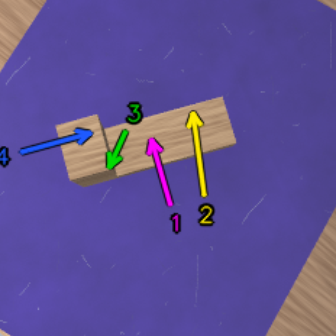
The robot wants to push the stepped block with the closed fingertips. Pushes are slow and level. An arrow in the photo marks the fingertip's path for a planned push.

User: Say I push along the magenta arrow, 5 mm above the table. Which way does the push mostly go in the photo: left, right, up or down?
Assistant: up

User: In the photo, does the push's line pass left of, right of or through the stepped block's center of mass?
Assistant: Right of it

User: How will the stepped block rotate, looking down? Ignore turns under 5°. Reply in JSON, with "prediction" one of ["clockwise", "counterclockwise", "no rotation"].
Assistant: {"prediction": "counterclockwise"}
